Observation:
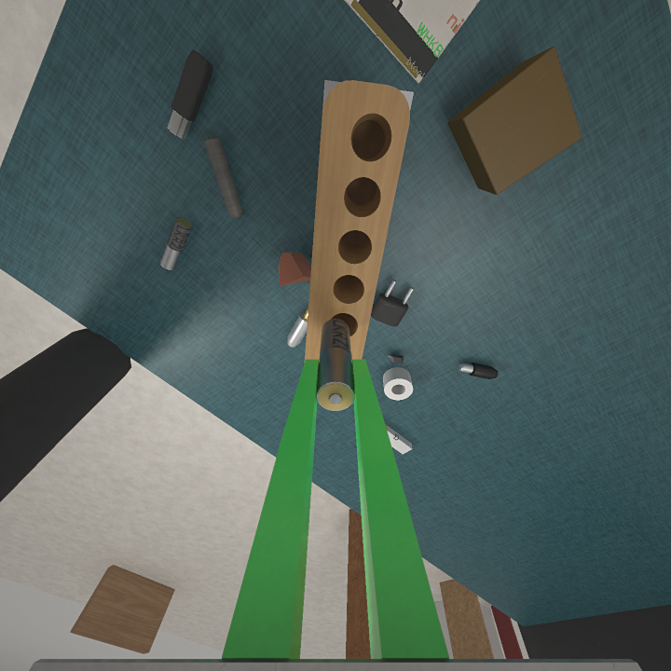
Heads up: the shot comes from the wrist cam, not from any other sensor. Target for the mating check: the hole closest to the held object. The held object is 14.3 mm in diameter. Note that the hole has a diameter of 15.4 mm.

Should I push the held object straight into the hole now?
Not yet. Tilt the held object's tail end 3 deg left and 2 deg farther from the camera, pivoting on its tip. Shift the held object 0.0038 m right. Then guide it straight in.
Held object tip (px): (335, 330)
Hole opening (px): (343, 325)
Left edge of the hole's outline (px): (328, 324)
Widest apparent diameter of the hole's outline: 29 px
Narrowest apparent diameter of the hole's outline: 25 px
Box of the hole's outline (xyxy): [328, 313, 357, 338]
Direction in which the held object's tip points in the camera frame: [0.00, -0.51, 0.86]
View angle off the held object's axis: 30 deg
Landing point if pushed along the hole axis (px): (336, 325)
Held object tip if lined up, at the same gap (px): (342, 331)
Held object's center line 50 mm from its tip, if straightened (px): (327, 400)
